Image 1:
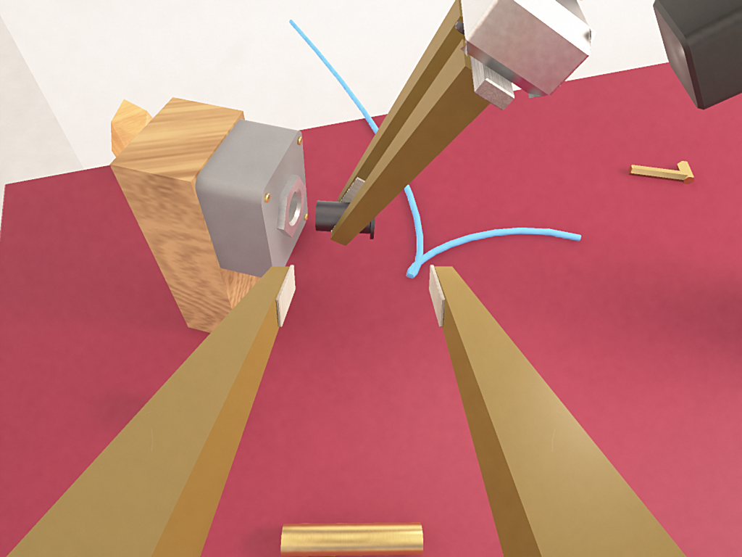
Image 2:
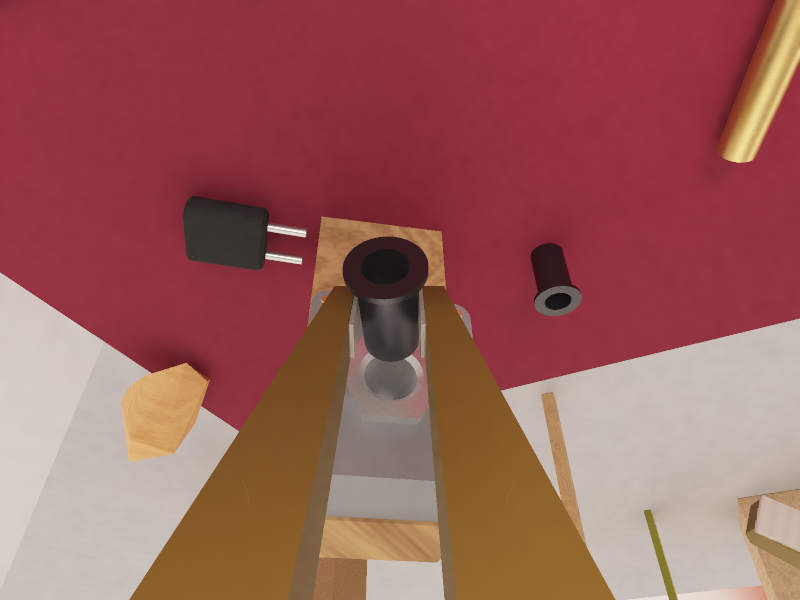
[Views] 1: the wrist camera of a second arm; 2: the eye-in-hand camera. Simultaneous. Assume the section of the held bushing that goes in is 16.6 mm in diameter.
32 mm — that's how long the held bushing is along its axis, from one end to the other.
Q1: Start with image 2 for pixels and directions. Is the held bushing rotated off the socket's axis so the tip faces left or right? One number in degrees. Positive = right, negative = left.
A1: +12
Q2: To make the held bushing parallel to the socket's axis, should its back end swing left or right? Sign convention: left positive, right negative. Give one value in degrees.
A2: -12
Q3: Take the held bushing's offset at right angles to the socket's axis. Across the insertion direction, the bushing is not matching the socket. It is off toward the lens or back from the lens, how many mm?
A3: Back from the lens, 4.2 mm.
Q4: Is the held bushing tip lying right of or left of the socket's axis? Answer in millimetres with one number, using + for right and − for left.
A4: -2.9
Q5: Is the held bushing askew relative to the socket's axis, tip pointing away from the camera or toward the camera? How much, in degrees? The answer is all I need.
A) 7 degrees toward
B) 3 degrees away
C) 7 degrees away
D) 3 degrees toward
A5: B
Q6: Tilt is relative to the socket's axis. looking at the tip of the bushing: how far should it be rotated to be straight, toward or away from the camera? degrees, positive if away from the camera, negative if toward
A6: -3°
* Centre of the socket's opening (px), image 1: x=295, y=207
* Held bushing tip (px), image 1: x=316, y=215
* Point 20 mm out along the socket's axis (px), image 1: x=330, y=215
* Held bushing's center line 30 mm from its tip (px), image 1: x=371, y=218
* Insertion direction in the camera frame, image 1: [-0.97, -0.22, 0.11]
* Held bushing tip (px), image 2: x=391, y=338
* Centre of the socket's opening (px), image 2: x=391, y=373
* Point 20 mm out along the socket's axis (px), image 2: x=402, y=335
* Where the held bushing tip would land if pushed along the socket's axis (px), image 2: x=386, y=360
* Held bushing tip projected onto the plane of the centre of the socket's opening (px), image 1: x=297, y=211
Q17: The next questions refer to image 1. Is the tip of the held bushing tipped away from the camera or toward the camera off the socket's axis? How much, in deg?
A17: Toward, 8 degrees
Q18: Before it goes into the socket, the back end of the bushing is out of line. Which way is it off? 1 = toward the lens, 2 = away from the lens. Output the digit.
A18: 2
